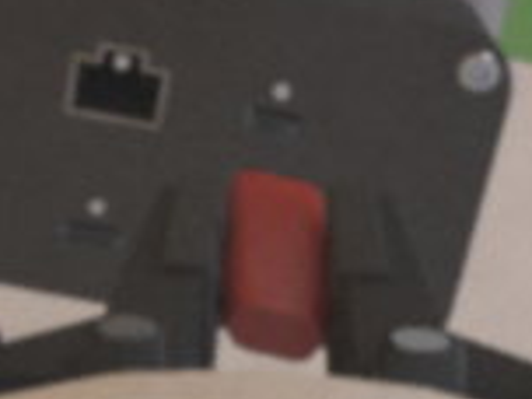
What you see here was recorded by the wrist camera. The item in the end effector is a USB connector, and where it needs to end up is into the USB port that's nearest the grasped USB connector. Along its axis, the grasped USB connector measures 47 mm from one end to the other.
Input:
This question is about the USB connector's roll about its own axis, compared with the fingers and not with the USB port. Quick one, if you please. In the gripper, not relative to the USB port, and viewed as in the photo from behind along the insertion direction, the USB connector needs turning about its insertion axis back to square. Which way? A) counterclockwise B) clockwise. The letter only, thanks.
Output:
A

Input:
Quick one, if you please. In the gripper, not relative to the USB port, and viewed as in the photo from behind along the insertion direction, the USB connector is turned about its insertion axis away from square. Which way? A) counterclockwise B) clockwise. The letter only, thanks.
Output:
B

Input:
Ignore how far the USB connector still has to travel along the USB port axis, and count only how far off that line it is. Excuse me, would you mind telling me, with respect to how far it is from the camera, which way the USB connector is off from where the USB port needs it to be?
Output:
Too far from the camera

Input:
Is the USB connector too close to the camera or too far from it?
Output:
Too far

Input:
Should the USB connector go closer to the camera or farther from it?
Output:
Closer
